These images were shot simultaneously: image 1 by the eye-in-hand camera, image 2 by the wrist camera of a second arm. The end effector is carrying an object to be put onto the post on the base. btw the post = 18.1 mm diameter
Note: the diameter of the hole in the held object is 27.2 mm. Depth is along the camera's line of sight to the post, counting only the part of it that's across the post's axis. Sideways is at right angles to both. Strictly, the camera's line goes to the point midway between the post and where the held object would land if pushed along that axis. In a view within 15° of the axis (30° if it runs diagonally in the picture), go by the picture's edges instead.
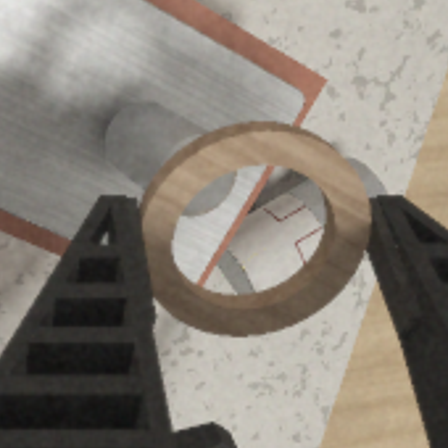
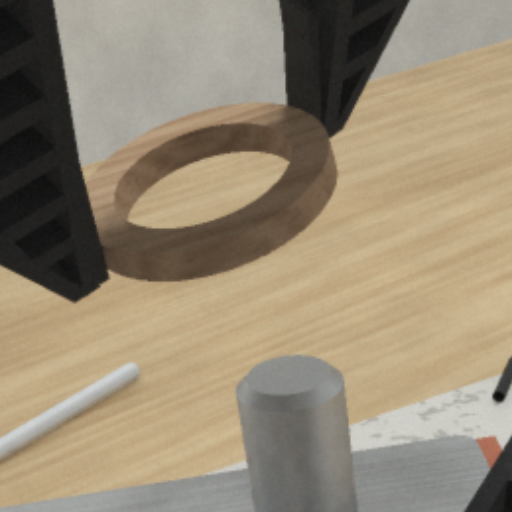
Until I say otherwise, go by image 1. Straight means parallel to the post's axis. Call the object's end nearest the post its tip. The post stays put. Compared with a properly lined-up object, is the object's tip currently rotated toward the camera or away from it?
The tip is rotated 9° away from the camera.
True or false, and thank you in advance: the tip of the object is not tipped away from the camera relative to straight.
False
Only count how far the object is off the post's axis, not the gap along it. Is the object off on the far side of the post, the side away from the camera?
No
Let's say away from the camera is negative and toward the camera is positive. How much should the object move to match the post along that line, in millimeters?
-8 mm
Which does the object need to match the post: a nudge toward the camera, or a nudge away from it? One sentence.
It needs a nudge away from the camera.
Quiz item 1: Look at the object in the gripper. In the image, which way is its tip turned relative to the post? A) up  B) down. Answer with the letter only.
A
